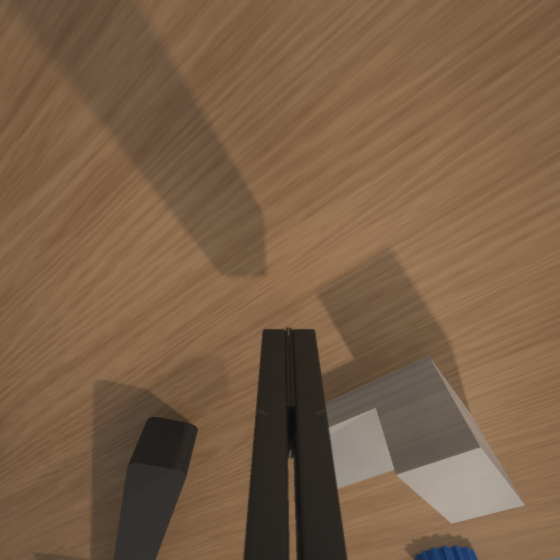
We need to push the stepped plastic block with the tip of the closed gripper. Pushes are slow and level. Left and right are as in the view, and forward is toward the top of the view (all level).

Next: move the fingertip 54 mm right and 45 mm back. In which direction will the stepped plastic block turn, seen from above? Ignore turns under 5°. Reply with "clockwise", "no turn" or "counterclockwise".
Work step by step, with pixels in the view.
The push goes from (288, 354) to (421, 434).
In the view, it goes mostly right.
The center of mass is at (404, 439). Projected to the push's height, it's at (409, 454).
The push's line passes above the center of mass.
Pushing right, above the center of mass, turns it clockwise.
Answer: clockwise

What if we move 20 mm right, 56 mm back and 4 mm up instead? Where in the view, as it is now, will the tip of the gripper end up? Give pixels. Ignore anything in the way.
(336, 458)

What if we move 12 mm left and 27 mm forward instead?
(246, 284)

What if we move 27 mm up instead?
(290, 436)

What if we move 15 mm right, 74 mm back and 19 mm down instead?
(314, 430)

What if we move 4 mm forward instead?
(288, 345)
